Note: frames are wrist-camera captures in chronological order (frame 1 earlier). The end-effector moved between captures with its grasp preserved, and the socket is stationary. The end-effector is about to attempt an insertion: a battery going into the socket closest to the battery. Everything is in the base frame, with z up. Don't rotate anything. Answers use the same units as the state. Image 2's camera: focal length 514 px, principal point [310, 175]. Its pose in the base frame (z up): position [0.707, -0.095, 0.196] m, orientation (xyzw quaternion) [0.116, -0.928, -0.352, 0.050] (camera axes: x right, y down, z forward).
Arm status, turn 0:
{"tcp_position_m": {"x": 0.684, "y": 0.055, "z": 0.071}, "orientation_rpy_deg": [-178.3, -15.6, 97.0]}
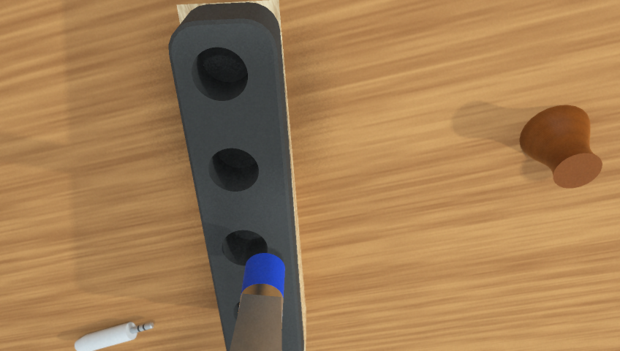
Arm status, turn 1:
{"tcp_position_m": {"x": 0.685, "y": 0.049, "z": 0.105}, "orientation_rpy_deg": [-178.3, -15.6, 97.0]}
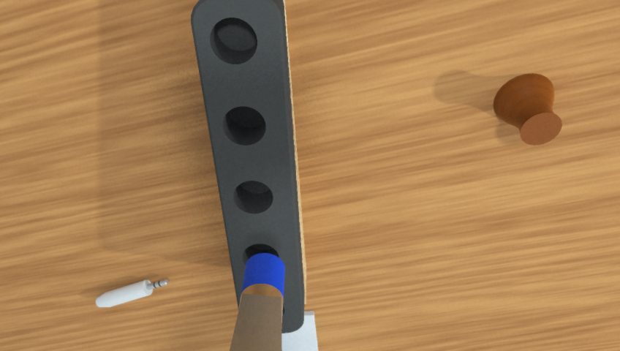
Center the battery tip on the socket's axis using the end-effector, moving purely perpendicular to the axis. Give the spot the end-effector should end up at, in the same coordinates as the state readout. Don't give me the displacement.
{"x": 0.693, "y": 0.050, "z": 0.105}
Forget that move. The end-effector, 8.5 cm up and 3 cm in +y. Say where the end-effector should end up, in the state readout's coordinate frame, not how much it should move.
{"x": 0.685, "y": 0.079, "z": 0.190}
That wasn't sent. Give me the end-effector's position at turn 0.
{"x": 0.684, "y": 0.055, "z": 0.071}
